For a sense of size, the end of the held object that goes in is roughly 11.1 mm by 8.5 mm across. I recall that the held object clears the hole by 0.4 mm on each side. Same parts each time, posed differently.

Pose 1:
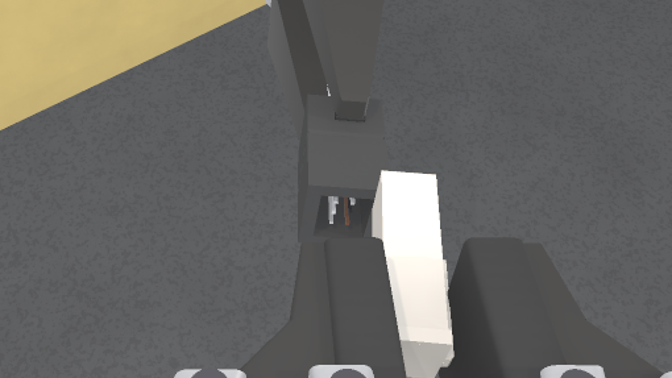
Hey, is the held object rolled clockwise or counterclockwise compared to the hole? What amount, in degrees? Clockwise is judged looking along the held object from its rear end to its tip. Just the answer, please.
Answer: Counterclockwise, 3°
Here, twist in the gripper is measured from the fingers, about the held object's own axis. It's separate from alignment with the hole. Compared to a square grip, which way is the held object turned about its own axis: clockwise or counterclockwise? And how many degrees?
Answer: 0°
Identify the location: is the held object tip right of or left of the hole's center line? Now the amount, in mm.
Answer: Right, 10.5 mm
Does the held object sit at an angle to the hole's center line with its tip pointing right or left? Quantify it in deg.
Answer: Right, 4°
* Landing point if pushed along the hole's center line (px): (400,175)
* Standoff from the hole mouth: 3.4 mm

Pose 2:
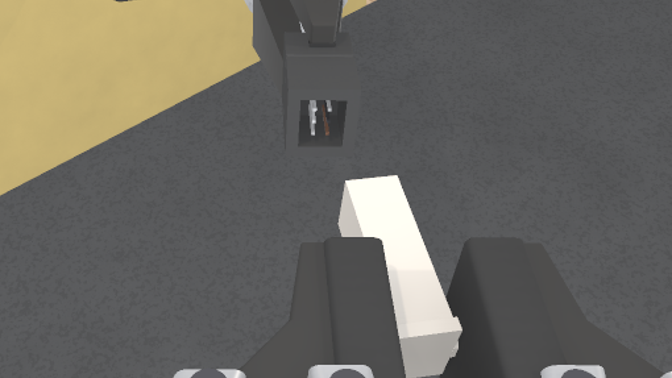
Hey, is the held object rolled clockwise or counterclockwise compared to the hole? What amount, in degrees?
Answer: 0°
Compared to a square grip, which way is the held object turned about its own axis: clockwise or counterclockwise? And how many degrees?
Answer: Clockwise, 1°
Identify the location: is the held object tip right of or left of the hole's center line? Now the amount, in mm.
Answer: Right, 5.9 mm
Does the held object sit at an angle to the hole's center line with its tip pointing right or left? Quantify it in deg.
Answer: Left, 7°
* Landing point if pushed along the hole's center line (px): (347,97)
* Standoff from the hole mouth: 30.0 mm
